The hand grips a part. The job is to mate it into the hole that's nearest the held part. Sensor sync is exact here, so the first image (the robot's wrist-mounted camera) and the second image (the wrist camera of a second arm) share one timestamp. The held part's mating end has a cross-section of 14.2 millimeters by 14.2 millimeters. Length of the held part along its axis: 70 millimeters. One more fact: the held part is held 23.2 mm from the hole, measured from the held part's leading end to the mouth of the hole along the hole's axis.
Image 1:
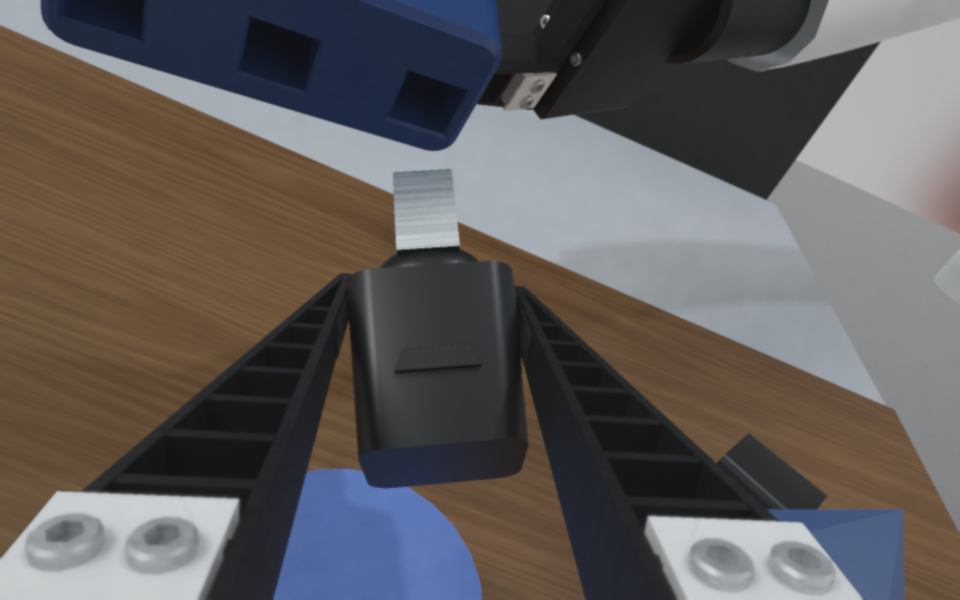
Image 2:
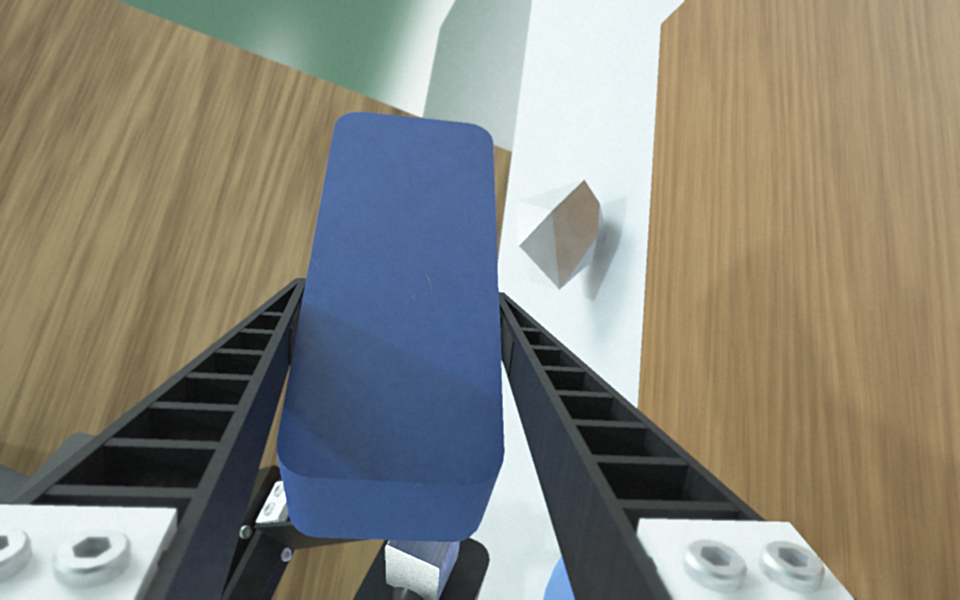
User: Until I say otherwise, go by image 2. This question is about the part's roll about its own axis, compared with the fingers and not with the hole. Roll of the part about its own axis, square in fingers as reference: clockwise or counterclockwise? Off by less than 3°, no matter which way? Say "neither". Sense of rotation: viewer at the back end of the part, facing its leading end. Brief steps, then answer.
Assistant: Across its leading end, its midline runs from (400, 521) to (450, 543)
Square in the fingers, that would run from (399, 523) to (451, 541)
So it's rolled about 5° counterclockwise
Answer: counterclockwise

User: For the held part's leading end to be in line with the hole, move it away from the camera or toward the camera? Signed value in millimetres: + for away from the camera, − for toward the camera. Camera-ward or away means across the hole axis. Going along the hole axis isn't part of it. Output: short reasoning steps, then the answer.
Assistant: Image 2: leading end at (425, 532), hole at (406, 486)
Image 1: leading end at (423, 188), hole at (427, 106)
Let g be the gap along the axis, d the offset away from image 2's camera, and s the offset to the right in image 2
s ≈ 6.1 mm
In image 2 it looks 10.0 mm out along the axis: 0.4 g - 0.91 d + 0.04 s = 10.0
In image 1 it looks 19.7 mm out along the axis: 0.66 g - 0.19 d + 0.73 s = 19.7
Solving: g = 22.9 mm, d = -0.6 mm
Answer: 0.6

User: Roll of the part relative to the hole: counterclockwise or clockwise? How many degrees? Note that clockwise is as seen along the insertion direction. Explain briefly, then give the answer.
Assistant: Across its leading end, its midline runs from (400, 521) to (450, 543)
Matched to the hole, that would run from (397, 531) to (452, 532)
So it's rolled about 24° counterclockwise
Answer: counterclockwise, 24°

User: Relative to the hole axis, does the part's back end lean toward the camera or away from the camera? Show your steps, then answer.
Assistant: Leading end at (425, 532)
30 mm back along its center line: (421, 581)
If it were straight, that would be at (416, 572)
The difference has a component of 8.3 px toward the camera
At about 3.73 px/mm, that's 8.3 / 3.73 = 2.2 mm
Its back end leans asin(2.2 / 30) = 4° that way, so its leading end points away from the camera
Answer: toward

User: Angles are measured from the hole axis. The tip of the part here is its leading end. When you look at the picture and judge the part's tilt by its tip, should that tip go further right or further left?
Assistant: The tip should go further right.
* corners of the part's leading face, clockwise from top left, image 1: (394, 172), (450, 169), (450, 202), (398, 206)
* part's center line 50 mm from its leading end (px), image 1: (437, 373)
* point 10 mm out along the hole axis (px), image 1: (427, 133)
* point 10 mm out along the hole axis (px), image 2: (403, 505)
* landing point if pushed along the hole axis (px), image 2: (433, 493)
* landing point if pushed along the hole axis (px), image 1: (422, 123)

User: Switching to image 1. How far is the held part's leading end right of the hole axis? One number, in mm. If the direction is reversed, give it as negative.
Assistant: -1.1

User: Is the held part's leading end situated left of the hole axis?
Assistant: yes
